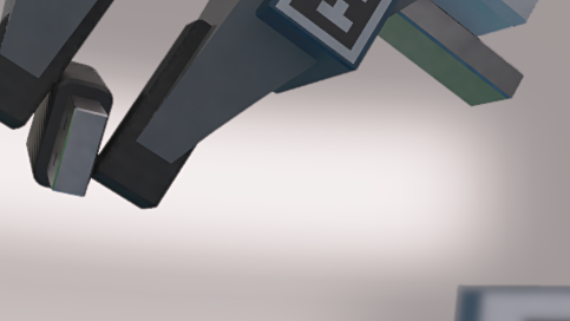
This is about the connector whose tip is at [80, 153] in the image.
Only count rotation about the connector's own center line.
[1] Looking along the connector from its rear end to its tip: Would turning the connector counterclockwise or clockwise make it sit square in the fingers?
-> counterclockwise
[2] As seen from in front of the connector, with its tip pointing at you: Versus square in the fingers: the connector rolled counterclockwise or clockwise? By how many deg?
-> counterclockwise, 20°
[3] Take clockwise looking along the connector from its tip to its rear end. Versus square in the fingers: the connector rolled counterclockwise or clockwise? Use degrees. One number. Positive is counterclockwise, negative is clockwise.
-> 20
